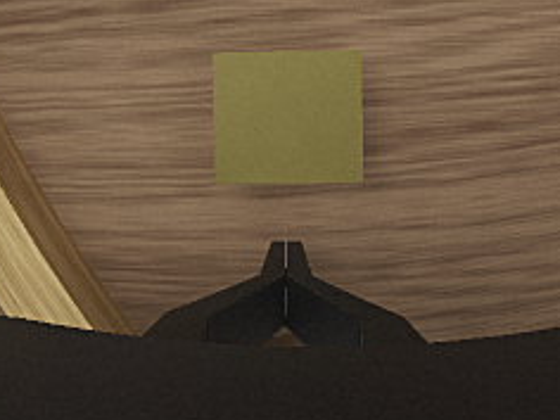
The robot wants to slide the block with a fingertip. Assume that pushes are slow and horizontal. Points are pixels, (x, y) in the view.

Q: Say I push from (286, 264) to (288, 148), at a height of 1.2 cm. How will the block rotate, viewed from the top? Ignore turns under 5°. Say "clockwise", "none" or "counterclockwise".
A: none

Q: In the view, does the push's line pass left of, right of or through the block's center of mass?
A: Through it

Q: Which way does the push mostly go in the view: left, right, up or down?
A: up
